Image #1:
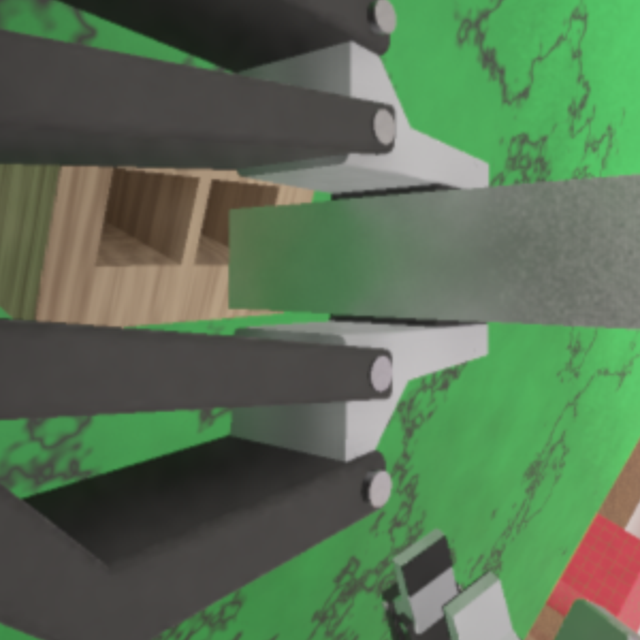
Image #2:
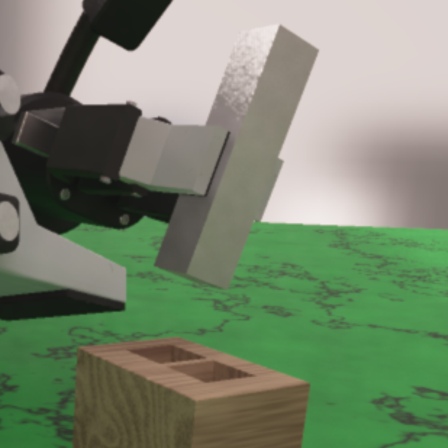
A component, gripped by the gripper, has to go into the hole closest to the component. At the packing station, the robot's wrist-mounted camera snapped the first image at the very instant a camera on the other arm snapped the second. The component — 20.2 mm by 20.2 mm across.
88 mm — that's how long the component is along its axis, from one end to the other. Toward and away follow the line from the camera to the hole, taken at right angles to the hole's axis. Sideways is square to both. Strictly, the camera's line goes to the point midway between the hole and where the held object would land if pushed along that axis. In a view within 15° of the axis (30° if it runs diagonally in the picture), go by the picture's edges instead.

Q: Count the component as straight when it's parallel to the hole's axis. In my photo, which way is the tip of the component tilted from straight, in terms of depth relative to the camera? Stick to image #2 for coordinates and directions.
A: Toward the camera
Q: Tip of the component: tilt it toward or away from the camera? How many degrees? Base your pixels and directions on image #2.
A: Away, 13°
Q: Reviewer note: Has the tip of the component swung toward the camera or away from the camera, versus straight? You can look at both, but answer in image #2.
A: The tip has swung 13° toward the camera.
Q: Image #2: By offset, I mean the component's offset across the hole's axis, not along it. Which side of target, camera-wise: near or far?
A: Near.
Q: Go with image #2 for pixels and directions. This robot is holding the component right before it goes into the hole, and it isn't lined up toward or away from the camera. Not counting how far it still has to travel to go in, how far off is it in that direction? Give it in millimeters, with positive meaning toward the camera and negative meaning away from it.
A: +6.4 mm
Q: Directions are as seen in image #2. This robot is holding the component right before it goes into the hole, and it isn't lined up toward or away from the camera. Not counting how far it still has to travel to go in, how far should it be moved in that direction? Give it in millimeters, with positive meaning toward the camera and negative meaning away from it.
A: -6.4 mm
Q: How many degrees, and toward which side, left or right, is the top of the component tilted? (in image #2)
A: 15 degrees, right
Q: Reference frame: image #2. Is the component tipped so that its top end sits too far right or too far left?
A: right
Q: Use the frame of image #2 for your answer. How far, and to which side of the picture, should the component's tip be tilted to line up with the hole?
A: 15° to the right
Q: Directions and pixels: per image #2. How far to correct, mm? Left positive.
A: 6.3 mm
